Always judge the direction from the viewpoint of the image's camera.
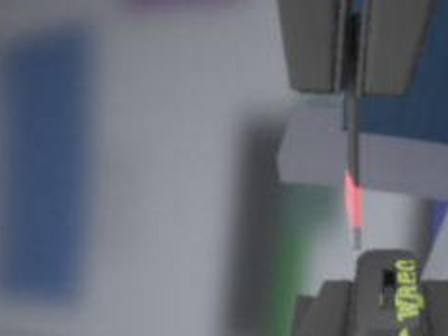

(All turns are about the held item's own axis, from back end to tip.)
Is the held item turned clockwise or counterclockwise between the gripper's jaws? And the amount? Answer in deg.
Counterclockwise, 10°
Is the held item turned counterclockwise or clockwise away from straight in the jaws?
Counterclockwise
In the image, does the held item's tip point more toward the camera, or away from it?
Away
